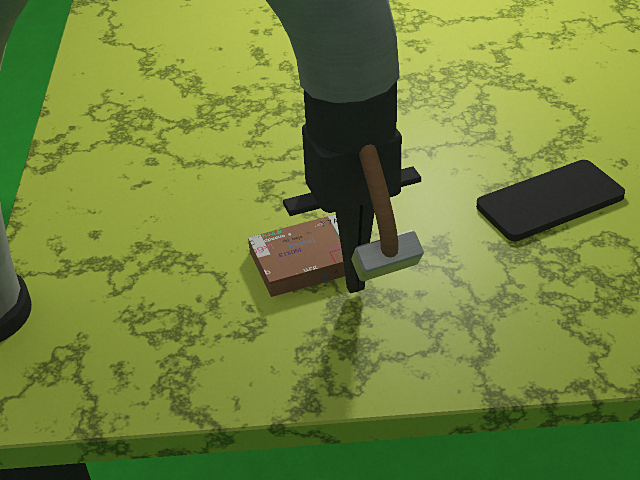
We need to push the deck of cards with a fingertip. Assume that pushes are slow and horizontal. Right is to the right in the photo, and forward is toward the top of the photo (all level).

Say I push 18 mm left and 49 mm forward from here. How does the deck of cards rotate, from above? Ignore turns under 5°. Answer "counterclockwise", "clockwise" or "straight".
counterclockwise
